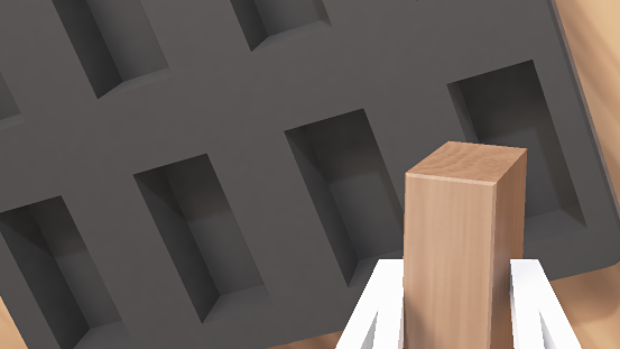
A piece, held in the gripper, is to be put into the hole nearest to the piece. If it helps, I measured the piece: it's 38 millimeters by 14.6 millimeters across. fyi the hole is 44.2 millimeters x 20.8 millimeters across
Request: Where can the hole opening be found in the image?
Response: [518, 157]
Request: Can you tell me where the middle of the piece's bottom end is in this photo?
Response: [484, 246]
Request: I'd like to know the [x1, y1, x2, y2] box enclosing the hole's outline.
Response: [446, 59, 587, 249]
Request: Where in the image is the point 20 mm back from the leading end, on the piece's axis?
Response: [454, 286]
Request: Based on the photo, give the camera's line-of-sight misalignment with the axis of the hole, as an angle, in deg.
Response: 24 deg
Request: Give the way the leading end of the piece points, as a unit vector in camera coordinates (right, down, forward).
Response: [0.27, -0.10, 0.96]
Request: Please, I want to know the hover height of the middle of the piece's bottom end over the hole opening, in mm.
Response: 47 mm
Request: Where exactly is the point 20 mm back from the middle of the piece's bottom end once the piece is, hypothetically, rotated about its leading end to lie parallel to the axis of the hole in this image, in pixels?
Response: [475, 308]
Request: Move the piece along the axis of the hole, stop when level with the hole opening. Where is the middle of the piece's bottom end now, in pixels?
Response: [499, 144]
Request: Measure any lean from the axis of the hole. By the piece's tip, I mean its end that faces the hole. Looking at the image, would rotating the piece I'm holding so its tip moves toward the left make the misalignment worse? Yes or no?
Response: No
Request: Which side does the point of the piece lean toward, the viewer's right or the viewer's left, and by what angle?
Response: The viewer's right, 11°
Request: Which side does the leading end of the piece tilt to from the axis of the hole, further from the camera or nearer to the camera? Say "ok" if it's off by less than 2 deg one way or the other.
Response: further
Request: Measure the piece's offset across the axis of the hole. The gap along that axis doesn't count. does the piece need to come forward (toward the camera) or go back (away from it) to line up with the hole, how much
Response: back, 3 mm
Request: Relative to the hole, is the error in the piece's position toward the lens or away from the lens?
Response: Toward the lens
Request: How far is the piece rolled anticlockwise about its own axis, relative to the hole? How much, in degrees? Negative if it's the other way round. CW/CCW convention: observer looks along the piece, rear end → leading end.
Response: -19
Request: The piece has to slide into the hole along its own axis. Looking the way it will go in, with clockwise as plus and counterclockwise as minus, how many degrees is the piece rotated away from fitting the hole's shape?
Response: +19°
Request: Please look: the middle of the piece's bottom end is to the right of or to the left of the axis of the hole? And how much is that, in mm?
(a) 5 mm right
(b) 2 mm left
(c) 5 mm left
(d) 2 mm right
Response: c
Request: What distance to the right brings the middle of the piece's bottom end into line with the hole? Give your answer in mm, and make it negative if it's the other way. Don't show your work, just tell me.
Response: 5
